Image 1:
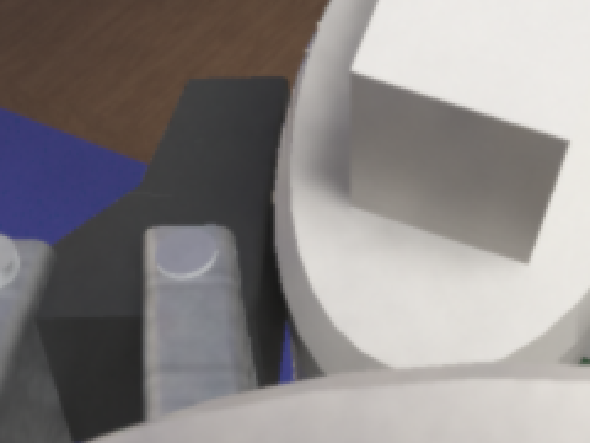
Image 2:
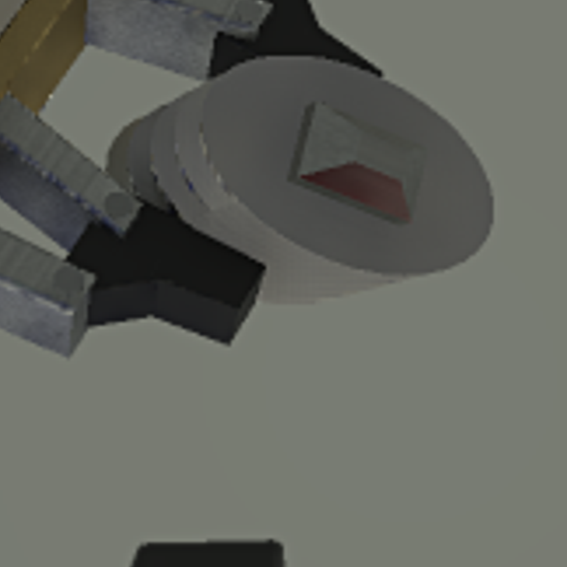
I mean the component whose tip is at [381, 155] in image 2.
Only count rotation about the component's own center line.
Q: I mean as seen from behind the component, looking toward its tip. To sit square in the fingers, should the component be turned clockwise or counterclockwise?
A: counterclockwise
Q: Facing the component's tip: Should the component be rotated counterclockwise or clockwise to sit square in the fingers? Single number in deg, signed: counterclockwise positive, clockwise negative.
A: -18.8
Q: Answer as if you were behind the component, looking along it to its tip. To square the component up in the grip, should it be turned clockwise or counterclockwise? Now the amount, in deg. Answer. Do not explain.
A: 18.8 degrees counterclockwise
